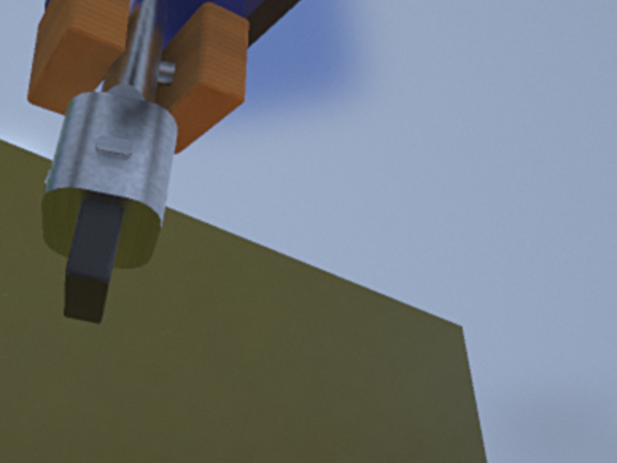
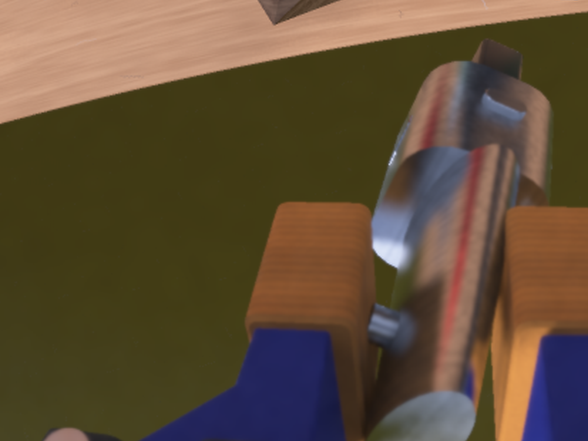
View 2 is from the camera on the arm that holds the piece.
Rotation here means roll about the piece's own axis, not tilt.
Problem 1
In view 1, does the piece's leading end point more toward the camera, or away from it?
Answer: Toward
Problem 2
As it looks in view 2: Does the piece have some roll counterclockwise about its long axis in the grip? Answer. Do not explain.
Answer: No
